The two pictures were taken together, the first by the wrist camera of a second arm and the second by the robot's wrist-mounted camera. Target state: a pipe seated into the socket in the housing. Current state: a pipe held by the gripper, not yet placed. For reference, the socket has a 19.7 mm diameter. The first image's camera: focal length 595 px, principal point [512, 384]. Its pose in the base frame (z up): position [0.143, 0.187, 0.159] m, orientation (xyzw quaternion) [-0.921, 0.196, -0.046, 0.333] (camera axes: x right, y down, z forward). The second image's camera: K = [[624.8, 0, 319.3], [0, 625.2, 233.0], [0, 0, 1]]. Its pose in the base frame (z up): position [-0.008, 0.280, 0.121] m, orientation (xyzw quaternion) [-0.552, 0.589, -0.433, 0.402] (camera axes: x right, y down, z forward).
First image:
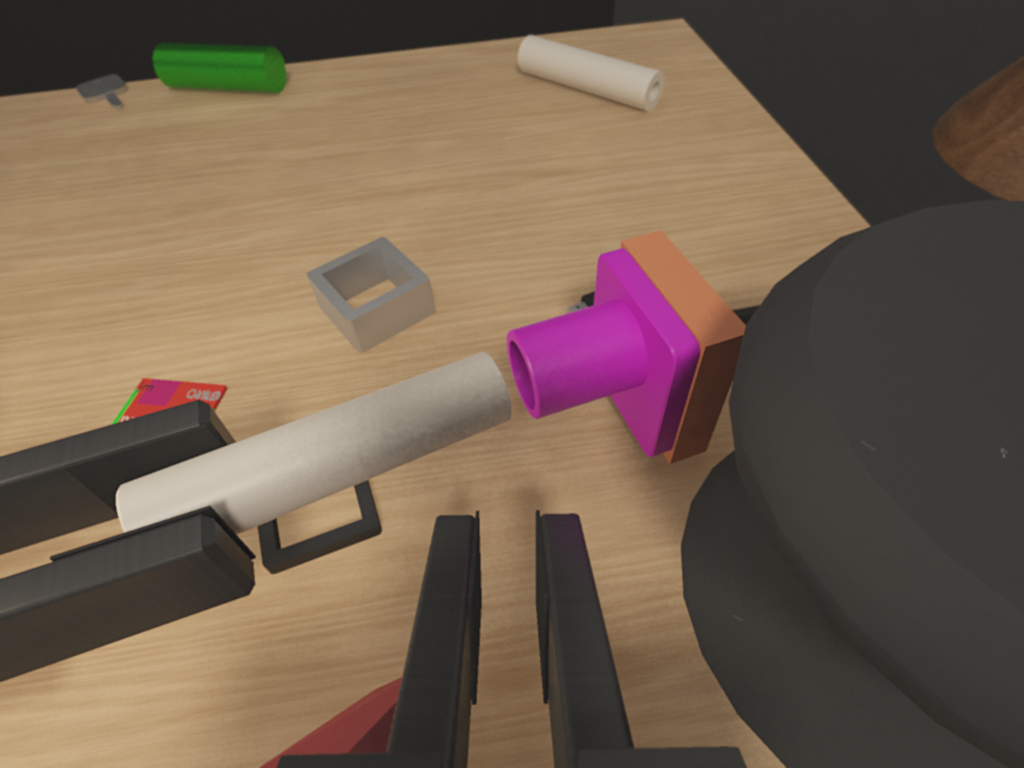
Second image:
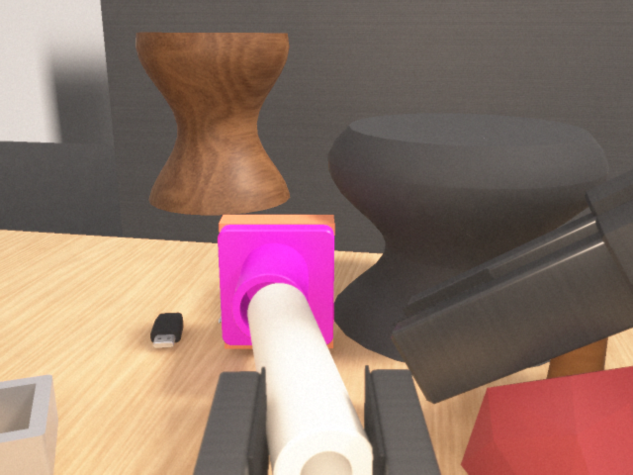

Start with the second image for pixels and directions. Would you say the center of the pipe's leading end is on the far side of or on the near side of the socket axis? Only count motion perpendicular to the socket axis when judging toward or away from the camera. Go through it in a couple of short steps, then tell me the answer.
The second image: tip at [278, 312], socket at [269, 309]
The first image: tip at [493, 387], socket at [521, 375]
Let g be the gap along the axis, d the offset away from the second image's camera, and s the offset to the right in the second image
s ≈ 2.9 mm
In the second image it looks 0.5 mm out along the axis: 0.42 g + 0.91 d - 0.02 s = 0.5
In the first image it looks 7.9 mm out along the axis: 0.98 g + 0.17 d - 0.1 s = 7.9
Solving: g = 9.0 mm, d = -3.5 mm
Answer: near side
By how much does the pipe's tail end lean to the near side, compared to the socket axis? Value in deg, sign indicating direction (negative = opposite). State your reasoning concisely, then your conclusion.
Tip at [278, 312]
50 mm back along its center line: [299, 385]
If it were straight, that would be at [268, 401]
The difference has a component of 18.2 px to the near side
At about 3.68 px/mm, that's 18.2 / 3.68 = 4.9 mm
Its tail end leans asin(4.9 / 50) = 6° that way, so its tip points to the far side
Answer: 6
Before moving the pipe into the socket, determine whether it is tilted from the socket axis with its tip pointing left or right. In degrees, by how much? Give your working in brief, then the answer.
Tip at [278, 312]
50 mm back along its center line: [299, 385]
If it were straight, that would be at [268, 401]
The difference has a component of 29.2 px right
At about 4.2 px/mm, that's 29.2 / 4.2 = 7.0 mm
Its tail end leans asin(7.0 / 50) = 8° that way, so its tip points left
Answer: 8 degrees left
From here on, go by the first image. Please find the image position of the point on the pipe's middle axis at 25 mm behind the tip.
[404, 422]
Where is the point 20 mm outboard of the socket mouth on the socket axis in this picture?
[451, 397]
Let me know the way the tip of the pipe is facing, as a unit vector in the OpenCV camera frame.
[0.88, -0.35, 0.33]
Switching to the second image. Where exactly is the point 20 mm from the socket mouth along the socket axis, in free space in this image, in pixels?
[265, 337]
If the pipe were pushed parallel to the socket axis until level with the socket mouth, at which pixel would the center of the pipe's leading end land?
[279, 301]
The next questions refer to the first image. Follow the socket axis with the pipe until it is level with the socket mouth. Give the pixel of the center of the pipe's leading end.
[525, 377]
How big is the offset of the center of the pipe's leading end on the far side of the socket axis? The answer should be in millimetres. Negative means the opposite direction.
-4.5
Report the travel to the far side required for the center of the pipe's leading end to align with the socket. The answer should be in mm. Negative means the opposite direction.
4.5
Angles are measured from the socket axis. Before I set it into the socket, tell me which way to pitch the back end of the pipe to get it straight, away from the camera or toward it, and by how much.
Away from the camera by 9°
